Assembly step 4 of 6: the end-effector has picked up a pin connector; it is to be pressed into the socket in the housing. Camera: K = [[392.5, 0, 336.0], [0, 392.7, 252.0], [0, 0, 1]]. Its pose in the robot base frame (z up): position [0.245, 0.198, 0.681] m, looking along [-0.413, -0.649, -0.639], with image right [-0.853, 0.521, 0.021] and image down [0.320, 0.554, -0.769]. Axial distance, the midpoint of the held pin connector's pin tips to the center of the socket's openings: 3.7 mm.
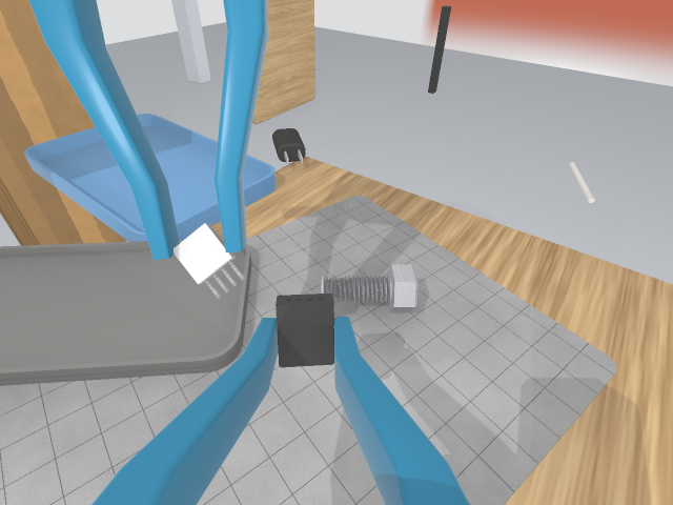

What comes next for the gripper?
Tilt the pin connector's back end 34° to the right and 23° nearer to the camera, pivoting on its leading end. Roll it 2° anticlockwise, as seen from its back end. Shift the pin connector 24.7 mm to the right and 5.6 mm nearer to the camera. Then push it straight in.

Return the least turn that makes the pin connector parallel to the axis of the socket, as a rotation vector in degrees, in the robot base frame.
[-30, -23, -15]

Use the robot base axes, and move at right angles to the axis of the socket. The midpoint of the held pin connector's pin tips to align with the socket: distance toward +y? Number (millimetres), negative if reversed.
13.8

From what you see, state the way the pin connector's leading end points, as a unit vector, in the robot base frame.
[-0.28, 0.76, -0.59]

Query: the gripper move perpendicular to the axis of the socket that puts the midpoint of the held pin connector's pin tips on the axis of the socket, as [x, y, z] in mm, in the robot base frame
[-21.2, 13.8, 1.1]

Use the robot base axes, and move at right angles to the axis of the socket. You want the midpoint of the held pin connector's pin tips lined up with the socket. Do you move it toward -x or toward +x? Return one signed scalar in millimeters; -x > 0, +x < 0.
21.2

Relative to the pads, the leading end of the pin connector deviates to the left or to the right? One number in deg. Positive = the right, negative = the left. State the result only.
32

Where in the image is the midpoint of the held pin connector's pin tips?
(231, 288)

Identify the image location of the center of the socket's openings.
(304, 299)

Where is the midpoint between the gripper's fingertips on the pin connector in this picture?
(202, 250)

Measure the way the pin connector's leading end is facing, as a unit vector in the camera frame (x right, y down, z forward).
[0.62, 0.79, 0.00]

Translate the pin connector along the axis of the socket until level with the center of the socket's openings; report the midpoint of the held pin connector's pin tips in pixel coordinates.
(232, 298)

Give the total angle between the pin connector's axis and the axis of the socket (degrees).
40

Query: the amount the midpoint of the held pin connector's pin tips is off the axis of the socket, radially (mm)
25.3
